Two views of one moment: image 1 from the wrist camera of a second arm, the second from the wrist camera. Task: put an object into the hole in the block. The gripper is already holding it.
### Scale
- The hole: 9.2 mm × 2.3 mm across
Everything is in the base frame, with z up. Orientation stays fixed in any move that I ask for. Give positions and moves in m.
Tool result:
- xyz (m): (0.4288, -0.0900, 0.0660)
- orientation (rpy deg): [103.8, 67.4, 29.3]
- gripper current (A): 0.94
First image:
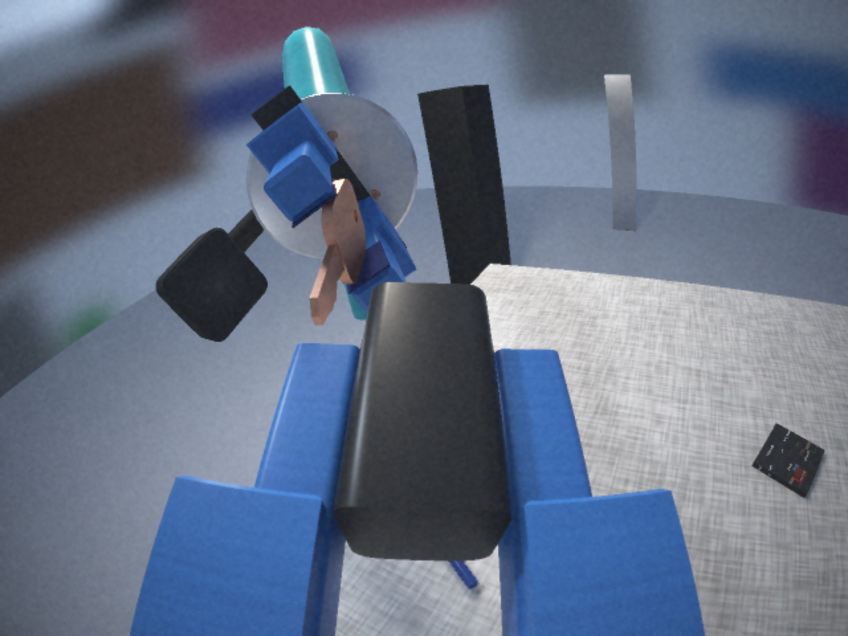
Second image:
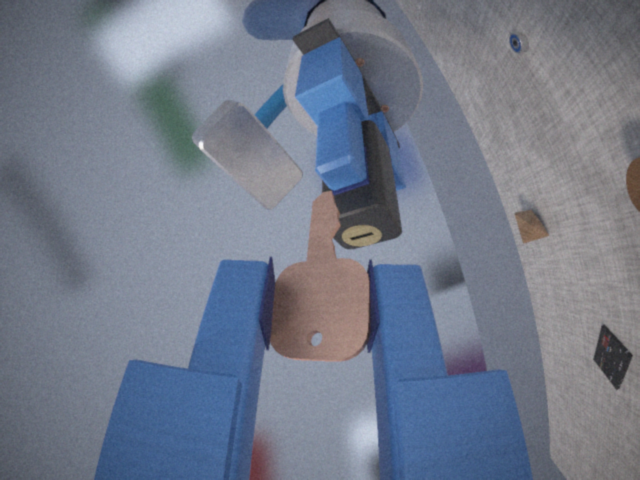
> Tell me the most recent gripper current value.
0.94 A

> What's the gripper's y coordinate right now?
-0.0900 m
